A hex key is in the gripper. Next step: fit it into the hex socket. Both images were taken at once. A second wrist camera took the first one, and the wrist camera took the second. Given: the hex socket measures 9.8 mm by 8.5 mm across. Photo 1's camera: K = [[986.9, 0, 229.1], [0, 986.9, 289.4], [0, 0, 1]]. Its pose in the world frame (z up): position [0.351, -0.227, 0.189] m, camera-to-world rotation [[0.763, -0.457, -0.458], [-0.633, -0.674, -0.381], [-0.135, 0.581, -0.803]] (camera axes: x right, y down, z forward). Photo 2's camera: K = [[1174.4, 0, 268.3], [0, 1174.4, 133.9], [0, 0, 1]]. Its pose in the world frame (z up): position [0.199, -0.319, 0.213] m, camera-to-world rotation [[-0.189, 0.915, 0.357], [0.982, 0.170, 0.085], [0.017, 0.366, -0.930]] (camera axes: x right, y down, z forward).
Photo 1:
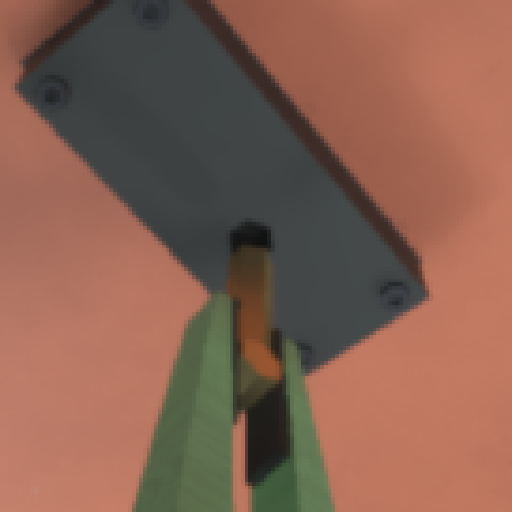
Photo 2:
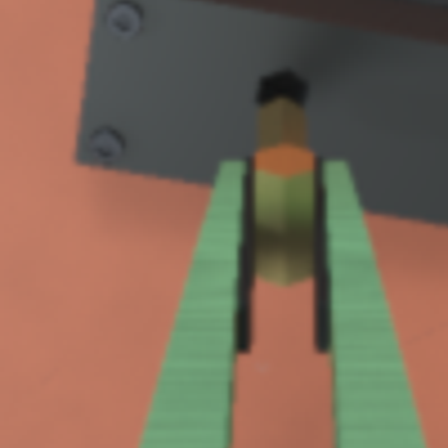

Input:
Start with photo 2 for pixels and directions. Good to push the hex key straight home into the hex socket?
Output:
Not yet. Turn the hex key 11° clockwise, as seen from its back end. Then slide it straight in.
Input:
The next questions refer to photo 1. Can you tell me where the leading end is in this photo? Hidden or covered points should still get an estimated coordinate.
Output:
[251, 263]
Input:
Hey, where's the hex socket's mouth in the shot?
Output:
[250, 241]
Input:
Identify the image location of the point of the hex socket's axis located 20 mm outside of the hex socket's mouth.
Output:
[250, 290]
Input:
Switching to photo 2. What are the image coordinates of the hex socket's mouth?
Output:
[282, 94]
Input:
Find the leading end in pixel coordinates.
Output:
[281, 120]
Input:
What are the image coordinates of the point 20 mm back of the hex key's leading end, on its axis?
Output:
[283, 180]
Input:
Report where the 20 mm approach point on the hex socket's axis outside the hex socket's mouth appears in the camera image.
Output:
[282, 153]
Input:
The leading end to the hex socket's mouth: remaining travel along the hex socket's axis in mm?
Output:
9.1 mm
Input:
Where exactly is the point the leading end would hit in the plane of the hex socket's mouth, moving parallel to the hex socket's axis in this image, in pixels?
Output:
[281, 94]
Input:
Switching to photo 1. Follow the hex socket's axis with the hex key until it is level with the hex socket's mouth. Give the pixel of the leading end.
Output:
[251, 241]
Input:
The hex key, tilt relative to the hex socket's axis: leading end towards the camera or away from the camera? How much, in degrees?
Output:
1° towards
